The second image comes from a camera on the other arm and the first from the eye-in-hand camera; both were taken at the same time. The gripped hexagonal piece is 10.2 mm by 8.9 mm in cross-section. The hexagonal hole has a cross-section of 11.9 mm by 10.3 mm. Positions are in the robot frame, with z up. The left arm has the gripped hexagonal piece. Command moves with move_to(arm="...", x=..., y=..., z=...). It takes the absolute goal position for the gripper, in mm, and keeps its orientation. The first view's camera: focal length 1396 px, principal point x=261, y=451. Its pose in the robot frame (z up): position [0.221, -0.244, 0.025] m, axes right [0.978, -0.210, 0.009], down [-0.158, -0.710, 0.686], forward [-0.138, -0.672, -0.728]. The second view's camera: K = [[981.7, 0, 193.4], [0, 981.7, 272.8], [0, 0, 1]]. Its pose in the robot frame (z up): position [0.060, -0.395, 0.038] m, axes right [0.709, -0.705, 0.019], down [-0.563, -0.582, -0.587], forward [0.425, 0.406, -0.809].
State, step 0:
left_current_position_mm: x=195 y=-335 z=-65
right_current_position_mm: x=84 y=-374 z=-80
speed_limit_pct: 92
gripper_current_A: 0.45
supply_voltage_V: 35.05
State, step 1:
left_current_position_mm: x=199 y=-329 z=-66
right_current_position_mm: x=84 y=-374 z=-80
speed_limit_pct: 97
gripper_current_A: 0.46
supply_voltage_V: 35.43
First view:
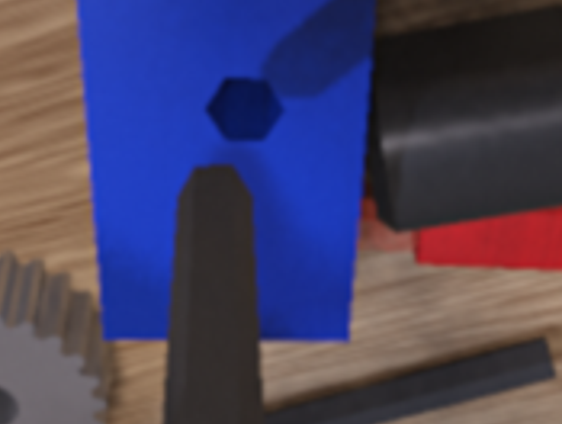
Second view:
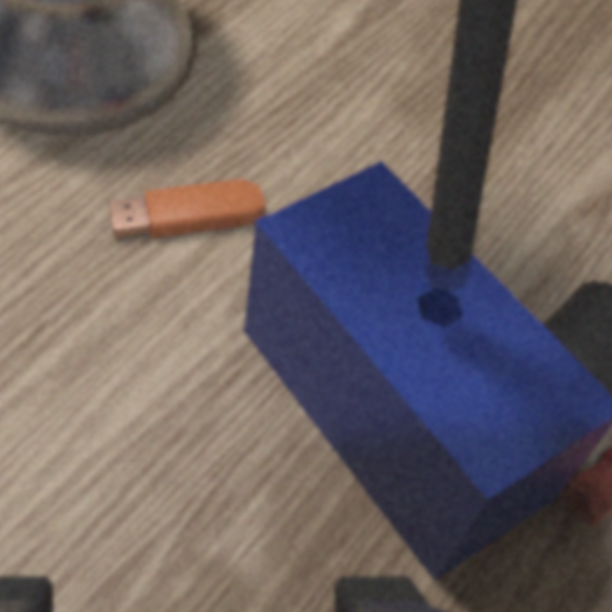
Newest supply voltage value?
35.43 V

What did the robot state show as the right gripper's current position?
x=84 y=-374 z=-80

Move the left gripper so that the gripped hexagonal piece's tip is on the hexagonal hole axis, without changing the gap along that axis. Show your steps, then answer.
Now at x=199 y=-329 z=-66
Move by x=4 y=-1 z=0
x: 199 + 4 = 203
y: -329 - 1 = -330
z: -66 + 0 = -66
Answer: move_to(arm="left", x=203, y=-330, z=-66)
